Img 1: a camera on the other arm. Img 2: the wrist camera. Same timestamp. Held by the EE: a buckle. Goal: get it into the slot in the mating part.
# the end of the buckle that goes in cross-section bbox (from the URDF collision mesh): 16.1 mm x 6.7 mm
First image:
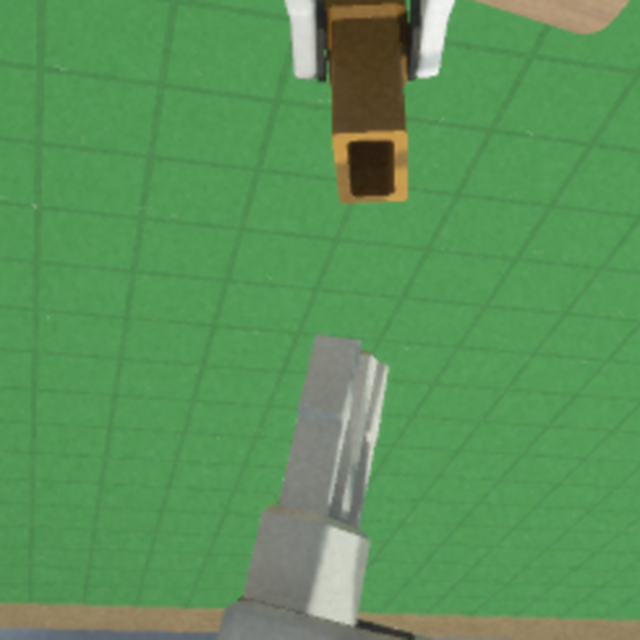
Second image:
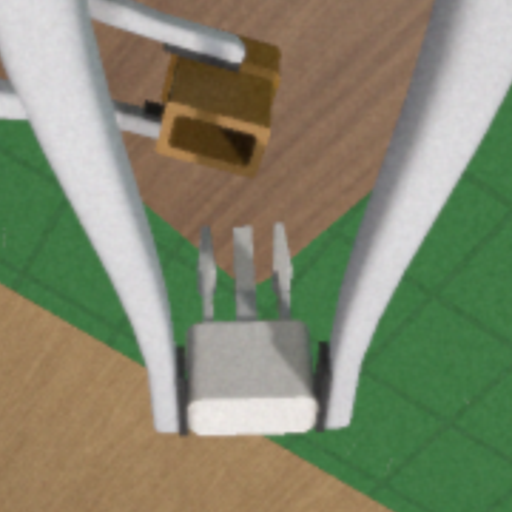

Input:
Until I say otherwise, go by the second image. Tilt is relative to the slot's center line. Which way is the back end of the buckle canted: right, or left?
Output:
It's canted right.

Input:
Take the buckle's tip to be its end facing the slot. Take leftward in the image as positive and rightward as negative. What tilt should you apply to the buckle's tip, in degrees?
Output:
-6°

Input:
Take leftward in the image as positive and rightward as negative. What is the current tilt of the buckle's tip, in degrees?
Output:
6°

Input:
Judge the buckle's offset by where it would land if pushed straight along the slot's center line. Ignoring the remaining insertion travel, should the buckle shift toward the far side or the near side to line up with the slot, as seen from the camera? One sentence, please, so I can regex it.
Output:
It should shift toward the near side.

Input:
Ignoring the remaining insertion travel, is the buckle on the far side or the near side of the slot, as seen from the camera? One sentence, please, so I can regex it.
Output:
It is on the far side.

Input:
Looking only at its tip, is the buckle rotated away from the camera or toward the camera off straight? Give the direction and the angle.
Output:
Toward the camera, 15°

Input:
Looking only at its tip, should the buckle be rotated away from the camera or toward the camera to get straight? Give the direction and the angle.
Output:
Away from the camera, 15°

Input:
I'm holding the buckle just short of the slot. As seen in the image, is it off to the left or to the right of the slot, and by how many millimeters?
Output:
To the right, 7.5 mm

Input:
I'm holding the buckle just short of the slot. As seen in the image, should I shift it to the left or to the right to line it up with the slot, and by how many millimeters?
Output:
To the left, 7.5 mm

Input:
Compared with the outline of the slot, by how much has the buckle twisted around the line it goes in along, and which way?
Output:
Anticlockwise, 15°.

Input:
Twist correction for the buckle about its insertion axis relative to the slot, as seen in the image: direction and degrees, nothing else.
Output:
clockwise 15°

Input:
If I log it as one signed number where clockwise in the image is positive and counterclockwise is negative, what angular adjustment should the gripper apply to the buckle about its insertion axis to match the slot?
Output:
15°
